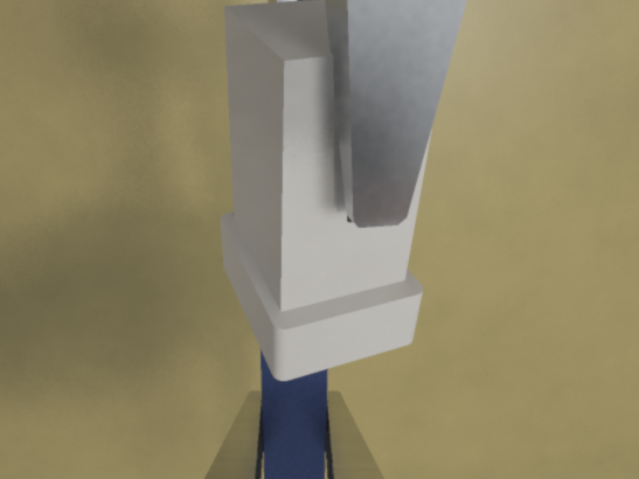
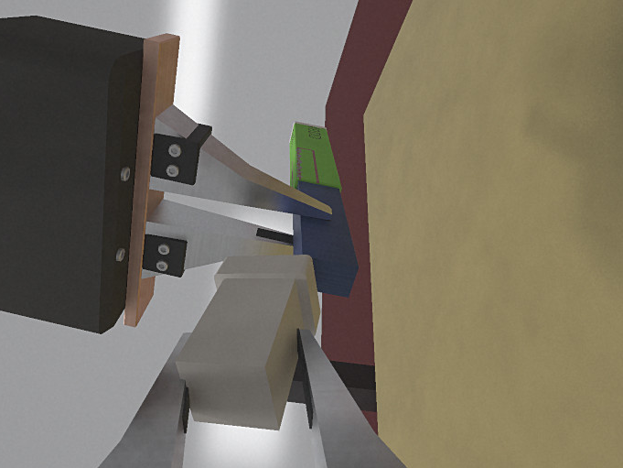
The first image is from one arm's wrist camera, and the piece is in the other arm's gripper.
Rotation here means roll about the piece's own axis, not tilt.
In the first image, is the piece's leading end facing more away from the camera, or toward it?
Away
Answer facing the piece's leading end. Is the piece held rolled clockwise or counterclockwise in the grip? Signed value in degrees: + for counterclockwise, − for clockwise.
-11
